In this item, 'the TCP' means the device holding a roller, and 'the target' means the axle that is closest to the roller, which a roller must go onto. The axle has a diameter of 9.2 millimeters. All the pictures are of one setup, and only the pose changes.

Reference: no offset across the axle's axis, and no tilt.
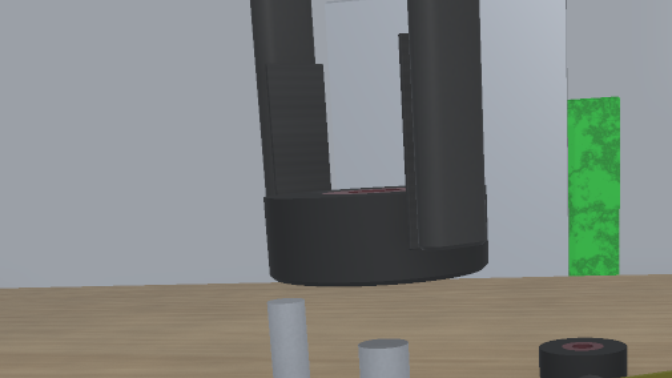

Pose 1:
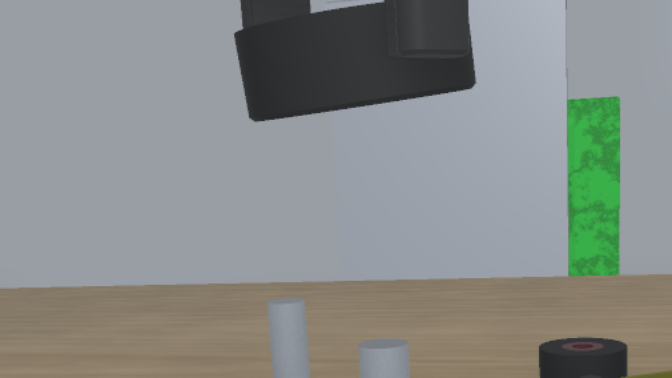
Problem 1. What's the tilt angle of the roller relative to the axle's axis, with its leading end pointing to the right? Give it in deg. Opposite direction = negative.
5

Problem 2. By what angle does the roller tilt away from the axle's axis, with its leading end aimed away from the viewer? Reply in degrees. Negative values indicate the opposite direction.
4
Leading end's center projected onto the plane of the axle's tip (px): (376, 344)
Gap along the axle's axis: 42.2 mm

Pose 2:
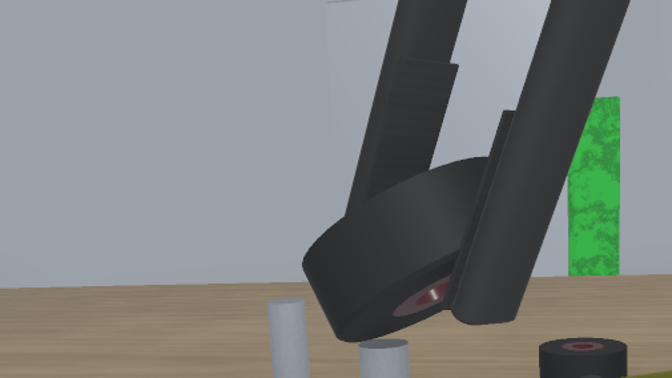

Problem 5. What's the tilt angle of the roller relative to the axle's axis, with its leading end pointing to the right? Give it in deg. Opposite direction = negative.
24

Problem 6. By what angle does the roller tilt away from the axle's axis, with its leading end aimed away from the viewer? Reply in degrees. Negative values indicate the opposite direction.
-21
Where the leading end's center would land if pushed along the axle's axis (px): (442, 348)
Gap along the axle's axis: 10.1 mm

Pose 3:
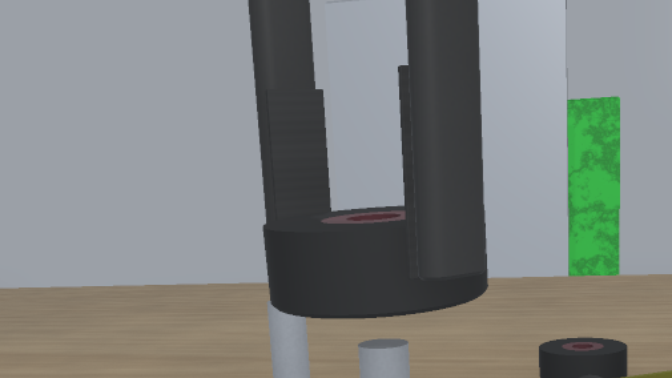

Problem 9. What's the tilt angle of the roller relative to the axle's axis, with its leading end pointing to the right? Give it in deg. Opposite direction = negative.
1

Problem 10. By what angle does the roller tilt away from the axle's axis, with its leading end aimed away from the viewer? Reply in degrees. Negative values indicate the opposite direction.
2
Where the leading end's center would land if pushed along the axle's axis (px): (382, 343)
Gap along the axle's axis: 8.8 mm

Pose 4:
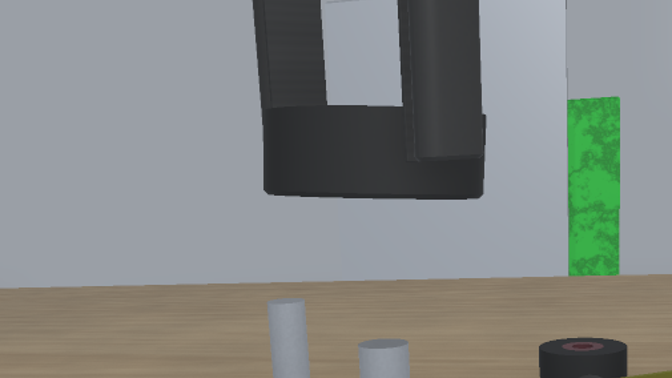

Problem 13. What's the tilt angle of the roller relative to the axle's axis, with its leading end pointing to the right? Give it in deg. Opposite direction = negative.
-4

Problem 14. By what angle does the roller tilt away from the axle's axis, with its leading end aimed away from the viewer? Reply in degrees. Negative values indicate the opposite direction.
-1
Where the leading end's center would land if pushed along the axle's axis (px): (381, 340)
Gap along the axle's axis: 26.5 mm

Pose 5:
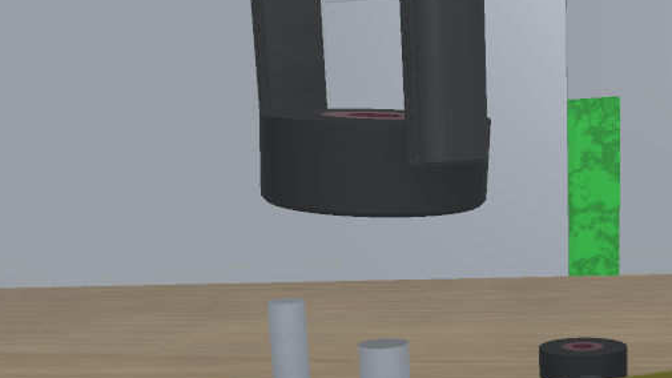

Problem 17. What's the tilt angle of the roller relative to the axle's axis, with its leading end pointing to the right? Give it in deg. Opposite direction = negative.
-4

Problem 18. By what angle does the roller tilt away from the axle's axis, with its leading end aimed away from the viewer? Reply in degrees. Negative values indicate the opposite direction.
6
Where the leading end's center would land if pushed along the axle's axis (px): (381, 345)
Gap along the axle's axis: 26.1 mm

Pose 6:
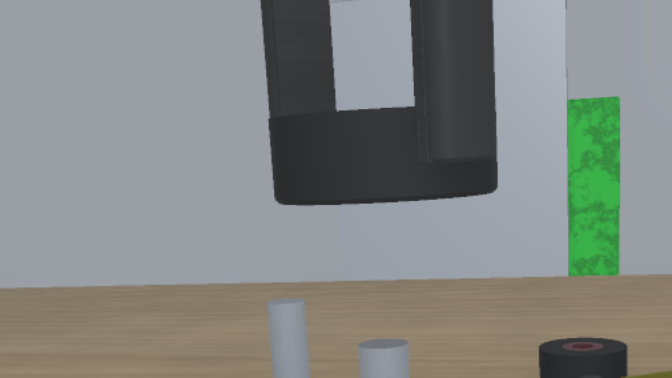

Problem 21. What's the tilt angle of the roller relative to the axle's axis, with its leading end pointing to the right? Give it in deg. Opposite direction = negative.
0

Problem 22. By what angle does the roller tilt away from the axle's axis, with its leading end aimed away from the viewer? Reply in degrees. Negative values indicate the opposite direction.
0
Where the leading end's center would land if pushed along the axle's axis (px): (393, 343)
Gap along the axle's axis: 26.3 mm

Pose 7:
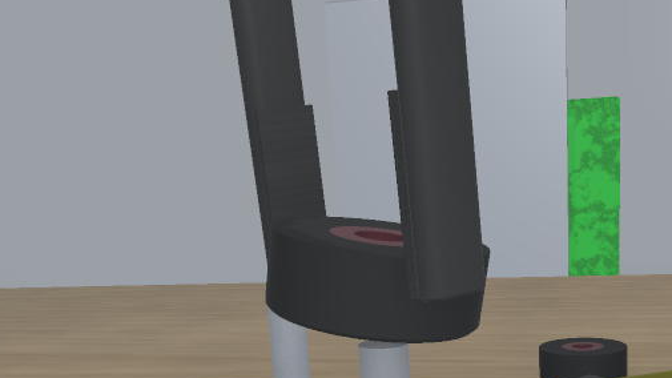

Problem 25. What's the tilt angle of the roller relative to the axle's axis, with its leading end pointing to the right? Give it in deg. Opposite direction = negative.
-10

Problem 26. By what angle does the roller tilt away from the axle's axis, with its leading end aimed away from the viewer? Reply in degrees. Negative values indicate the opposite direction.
4
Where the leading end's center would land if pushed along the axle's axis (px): (373, 342)
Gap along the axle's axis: 5.5 mm
